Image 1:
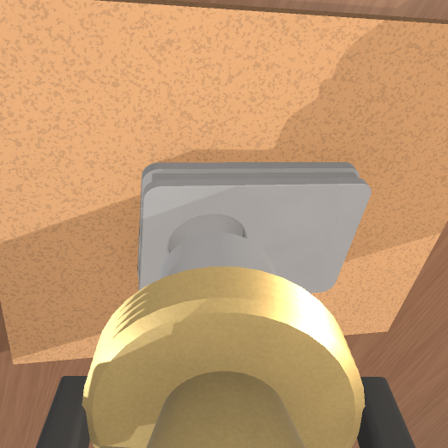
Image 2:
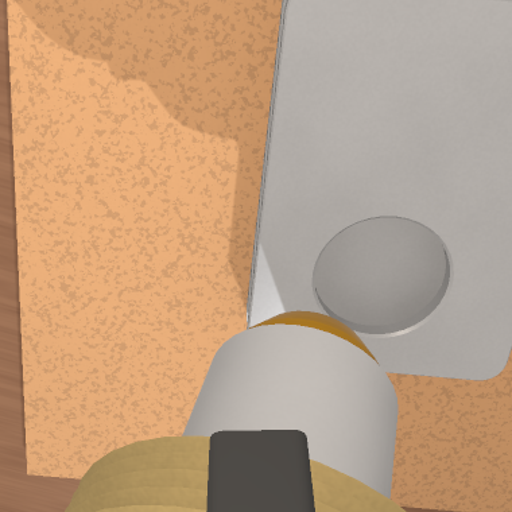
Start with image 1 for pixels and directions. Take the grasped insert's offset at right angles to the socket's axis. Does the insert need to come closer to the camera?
No.
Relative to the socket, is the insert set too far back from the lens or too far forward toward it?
Too far forward toward the lens, 18.5 mm.
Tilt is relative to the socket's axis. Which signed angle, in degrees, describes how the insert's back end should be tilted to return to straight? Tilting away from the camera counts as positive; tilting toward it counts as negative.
+16°
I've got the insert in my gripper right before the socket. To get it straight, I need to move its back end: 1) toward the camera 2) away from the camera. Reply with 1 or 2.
2
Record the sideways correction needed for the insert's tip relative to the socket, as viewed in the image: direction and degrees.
Left, 7°
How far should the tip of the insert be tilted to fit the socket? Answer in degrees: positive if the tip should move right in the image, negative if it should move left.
-7°
